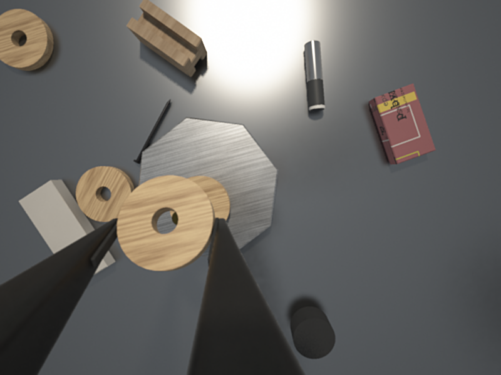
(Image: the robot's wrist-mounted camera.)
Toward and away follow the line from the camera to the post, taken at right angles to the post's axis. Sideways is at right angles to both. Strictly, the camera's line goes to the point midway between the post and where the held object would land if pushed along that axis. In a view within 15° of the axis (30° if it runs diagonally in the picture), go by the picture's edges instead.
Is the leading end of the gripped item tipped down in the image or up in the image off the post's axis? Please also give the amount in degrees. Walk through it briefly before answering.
Leading end at (169, 223)
10 mm back along its center line: (161, 218)
If it were straight, that would be at (161, 228)
The difference has a component of 8.6 px up in the image
At about 2.59 px/mm, that's 8.6 / 2.59 = 3.3 mm
Its rear end leans asin(3.3 / 10) = 19° that way, so its leading end points down in the image
Answer: down, 19°
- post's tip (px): (179, 218)
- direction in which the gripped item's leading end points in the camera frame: [0.05, 0.32, 0.95]
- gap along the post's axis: 14.4 mm
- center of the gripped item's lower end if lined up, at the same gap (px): (169, 223)
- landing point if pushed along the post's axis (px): (179, 218)
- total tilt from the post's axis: 22°
